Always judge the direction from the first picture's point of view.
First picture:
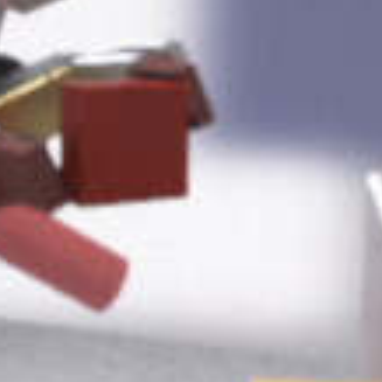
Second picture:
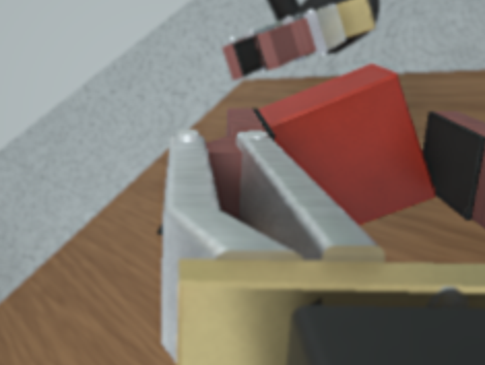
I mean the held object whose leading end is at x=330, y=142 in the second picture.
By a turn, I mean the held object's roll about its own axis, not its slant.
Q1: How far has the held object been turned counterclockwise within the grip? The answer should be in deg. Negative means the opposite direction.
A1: -24.1
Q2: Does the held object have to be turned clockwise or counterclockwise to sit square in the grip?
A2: Counterclockwise
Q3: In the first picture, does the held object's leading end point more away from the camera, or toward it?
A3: Toward
